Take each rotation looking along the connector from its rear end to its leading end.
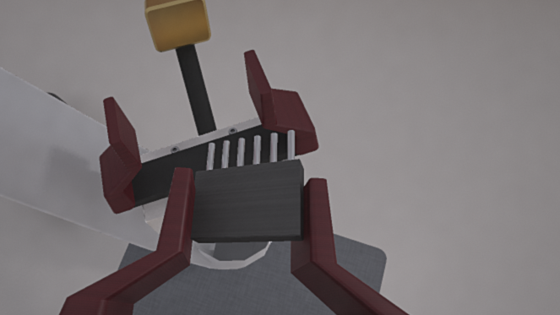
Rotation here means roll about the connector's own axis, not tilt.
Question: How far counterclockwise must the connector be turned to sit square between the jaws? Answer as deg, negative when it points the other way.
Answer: -25
